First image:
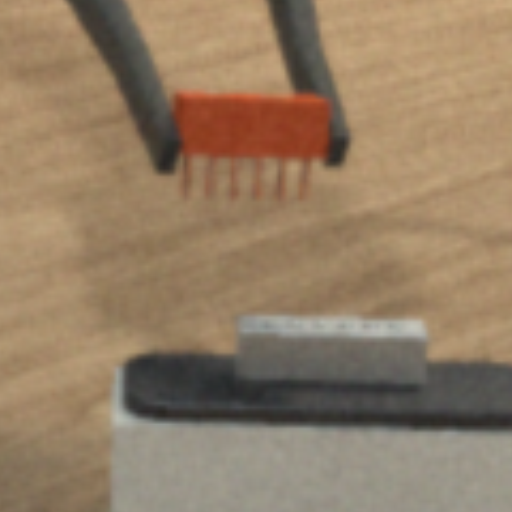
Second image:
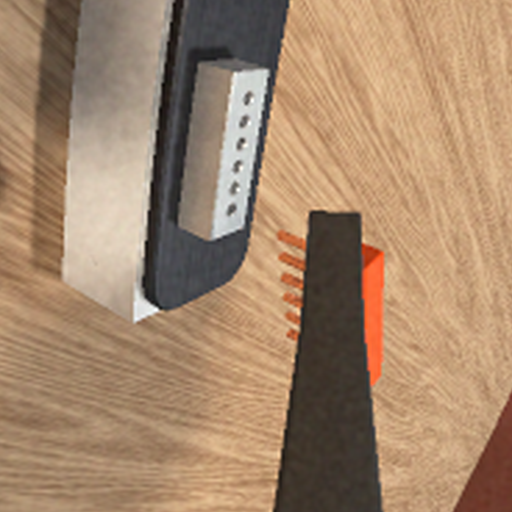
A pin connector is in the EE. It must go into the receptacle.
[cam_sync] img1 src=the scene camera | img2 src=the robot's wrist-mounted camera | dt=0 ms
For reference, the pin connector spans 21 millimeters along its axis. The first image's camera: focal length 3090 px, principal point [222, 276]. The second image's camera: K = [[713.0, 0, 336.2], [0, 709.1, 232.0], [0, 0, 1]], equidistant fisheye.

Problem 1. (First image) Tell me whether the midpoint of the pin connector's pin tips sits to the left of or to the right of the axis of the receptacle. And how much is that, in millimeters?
left, 18.8 mm

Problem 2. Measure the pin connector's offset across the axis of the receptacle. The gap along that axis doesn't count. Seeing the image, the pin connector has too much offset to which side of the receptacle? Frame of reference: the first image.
The left

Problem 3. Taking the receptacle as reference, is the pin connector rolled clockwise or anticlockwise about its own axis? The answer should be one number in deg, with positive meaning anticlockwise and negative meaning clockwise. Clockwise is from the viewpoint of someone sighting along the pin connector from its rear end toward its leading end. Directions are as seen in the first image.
18

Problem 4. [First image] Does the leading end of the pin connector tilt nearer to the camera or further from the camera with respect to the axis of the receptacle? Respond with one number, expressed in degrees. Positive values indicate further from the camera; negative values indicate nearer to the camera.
-5

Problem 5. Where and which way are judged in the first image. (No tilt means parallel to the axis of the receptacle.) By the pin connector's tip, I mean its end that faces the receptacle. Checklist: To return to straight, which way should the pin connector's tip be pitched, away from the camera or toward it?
The tip should be pitched 5° away from the camera.

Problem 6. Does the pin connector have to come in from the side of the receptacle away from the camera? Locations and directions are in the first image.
Yes

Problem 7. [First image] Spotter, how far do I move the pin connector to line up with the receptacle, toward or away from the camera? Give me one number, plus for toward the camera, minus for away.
+9.8 mm
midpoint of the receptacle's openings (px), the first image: [332, 325]
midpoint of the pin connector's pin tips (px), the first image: [244, 199]
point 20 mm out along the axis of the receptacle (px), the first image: [337, 228]
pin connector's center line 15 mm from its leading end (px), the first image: [250, 125]
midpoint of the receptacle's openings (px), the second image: [239, 155]
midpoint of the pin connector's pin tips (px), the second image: [284, 286]
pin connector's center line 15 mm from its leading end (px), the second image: [347, 315]
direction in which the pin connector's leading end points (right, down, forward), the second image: [-0.81, -0.33, 0.48]
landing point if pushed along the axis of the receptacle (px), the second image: [196, 245]
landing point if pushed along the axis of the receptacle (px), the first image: [240, 308]

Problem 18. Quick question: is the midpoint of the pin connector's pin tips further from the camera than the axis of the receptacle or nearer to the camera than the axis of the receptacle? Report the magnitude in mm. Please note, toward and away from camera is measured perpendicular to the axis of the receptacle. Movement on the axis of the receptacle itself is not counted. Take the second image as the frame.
nearer, 1.7 mm
